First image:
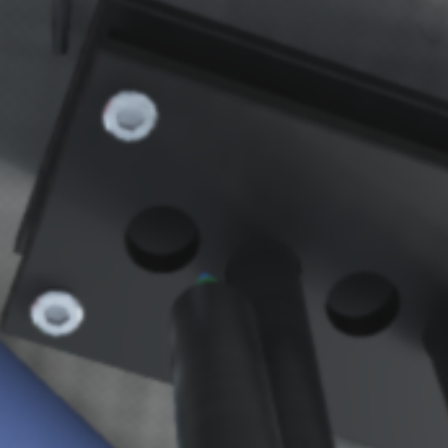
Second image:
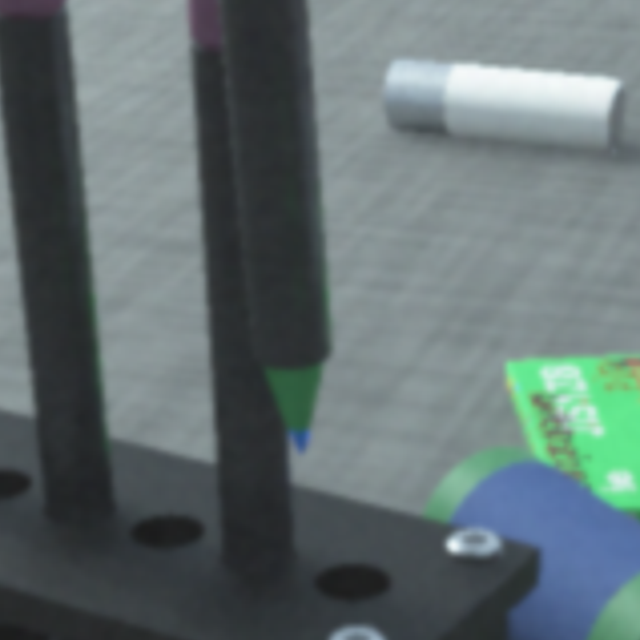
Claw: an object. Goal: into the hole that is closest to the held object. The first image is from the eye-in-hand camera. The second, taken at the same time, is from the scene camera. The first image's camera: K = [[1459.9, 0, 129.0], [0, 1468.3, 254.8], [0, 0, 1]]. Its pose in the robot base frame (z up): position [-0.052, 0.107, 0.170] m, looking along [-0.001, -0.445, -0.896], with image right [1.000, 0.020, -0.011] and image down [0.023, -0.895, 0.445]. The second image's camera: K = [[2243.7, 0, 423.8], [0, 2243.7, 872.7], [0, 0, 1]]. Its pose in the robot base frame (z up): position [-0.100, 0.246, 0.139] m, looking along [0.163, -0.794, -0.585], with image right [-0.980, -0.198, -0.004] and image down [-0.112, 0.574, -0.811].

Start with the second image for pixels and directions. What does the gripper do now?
Tilt the object's rear end 2° right and 6° away from the camera, pivoting on its leading end. Move the object 5.0 mm right and 3.0 mm away from the camera. Then slide it straight in.
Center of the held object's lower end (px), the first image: x=205, y=277
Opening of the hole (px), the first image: x=162, y=240
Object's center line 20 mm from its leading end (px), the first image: x=216, y=357
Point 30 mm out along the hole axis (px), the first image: x=165, y=379
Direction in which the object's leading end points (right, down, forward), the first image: [0.00, -0.34, 0.94]
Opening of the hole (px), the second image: x=352, y=582
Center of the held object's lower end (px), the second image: x=301, y=451
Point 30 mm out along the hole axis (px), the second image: x=346, y=319
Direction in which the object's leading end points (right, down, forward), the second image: [0.04, 0.74, 0.67]
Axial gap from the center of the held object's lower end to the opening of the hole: 17.0 mm
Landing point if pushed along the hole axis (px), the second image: x=307, y=596
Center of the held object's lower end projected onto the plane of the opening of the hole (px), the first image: x=199, y=207
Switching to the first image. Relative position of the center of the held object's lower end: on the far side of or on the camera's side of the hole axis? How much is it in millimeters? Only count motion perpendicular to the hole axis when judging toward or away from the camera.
3.8 mm to the camera's side
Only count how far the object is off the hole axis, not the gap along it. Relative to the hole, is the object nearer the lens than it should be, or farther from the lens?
Nearer
